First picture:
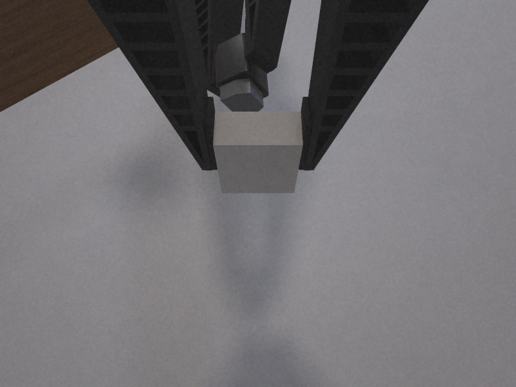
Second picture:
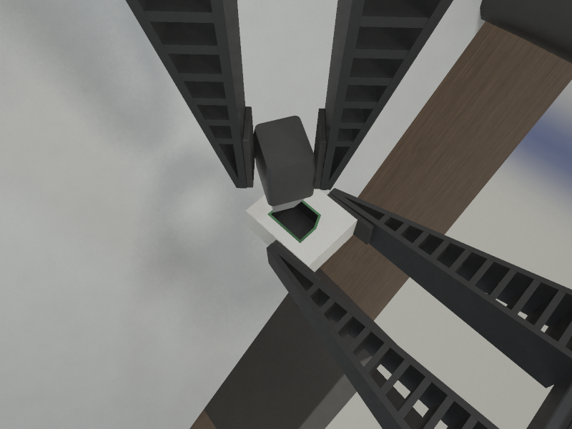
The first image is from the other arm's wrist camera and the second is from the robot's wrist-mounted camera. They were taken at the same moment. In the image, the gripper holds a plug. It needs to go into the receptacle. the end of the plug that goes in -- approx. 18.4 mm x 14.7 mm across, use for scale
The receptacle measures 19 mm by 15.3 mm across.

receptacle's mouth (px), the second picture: [296, 216]
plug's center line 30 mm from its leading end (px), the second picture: [284, 148]
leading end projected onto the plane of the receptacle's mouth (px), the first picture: [243, 146]
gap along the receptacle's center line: 23.0 mm

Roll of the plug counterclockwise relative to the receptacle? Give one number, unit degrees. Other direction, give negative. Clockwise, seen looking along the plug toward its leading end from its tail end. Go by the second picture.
-29

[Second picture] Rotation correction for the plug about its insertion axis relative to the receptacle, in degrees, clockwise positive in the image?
-29

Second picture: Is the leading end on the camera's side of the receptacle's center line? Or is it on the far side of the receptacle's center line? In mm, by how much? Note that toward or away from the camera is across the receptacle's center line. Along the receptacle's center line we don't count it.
camera's side, 0.5 mm
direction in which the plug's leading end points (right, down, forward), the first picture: [0.06, 0.91, -0.41]
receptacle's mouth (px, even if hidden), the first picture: [252, 141]
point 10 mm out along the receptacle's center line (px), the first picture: [252, 122]
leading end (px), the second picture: [284, 189]
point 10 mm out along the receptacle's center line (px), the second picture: [297, 205]
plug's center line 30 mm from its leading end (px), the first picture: [241, 57]
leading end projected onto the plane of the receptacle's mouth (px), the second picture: [283, 217]
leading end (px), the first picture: [243, 105]

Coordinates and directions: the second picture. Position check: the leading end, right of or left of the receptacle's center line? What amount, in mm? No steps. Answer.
left, 6.1 mm

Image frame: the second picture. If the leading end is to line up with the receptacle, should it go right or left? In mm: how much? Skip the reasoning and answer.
right, 6.1 mm

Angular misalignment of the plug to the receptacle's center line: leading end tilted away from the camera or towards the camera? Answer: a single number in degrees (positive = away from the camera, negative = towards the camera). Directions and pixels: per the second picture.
4

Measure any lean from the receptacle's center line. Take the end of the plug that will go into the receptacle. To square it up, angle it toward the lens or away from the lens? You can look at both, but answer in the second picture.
Toward the lens

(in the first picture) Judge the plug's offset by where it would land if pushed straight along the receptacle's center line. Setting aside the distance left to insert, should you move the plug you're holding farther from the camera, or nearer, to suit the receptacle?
Nearer

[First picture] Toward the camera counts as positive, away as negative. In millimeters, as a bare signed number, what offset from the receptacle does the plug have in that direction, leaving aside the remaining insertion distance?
-4.3

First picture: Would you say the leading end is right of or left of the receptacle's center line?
left

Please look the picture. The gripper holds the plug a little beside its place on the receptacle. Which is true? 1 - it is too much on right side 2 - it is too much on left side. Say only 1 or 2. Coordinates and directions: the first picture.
2
